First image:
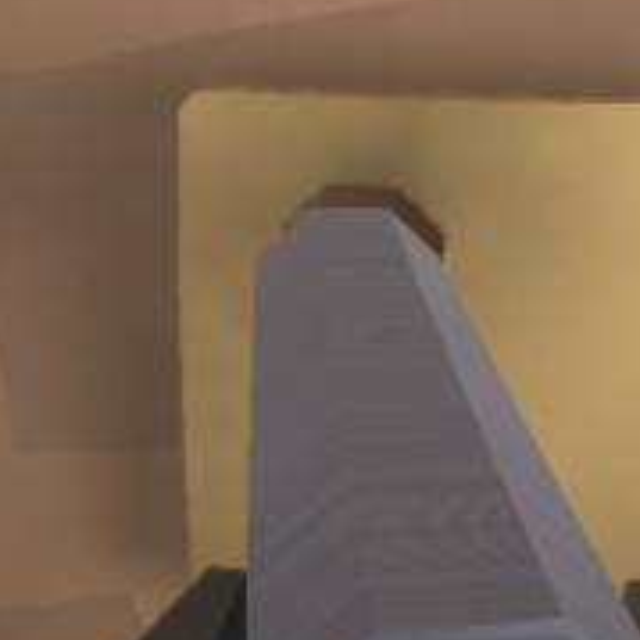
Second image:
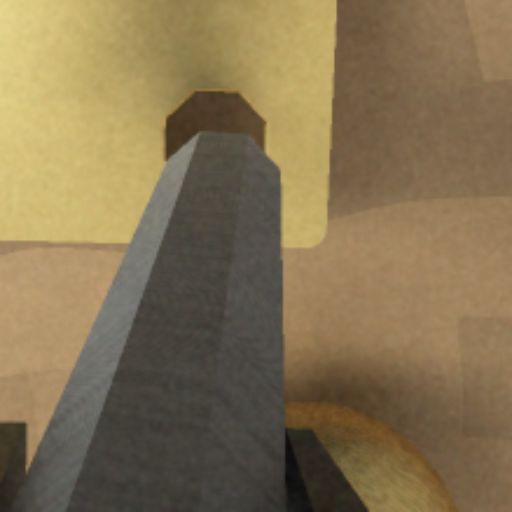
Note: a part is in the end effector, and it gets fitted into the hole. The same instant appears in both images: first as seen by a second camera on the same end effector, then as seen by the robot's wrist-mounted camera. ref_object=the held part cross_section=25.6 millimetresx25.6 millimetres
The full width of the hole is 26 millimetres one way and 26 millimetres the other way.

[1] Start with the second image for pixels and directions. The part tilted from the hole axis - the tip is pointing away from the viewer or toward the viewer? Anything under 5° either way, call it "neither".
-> neither

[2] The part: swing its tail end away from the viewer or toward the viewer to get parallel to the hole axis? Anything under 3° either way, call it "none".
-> none

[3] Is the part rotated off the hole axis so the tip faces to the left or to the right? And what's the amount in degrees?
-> Right, 9°

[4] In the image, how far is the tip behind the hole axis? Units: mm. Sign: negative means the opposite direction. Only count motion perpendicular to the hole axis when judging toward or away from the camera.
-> +2.6
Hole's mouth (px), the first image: (361, 266)
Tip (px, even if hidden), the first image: (347, 292)
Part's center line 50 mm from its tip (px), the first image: (381, 446)
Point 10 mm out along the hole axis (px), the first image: (356, 284)
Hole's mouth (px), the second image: (215, 142)
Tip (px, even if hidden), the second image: (222, 187)
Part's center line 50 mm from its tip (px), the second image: (196, 315)
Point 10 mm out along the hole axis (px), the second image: (218, 156)
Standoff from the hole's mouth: 22.3 mm
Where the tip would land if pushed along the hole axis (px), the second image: (216, 152)
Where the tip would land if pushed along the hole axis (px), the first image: (360, 250)
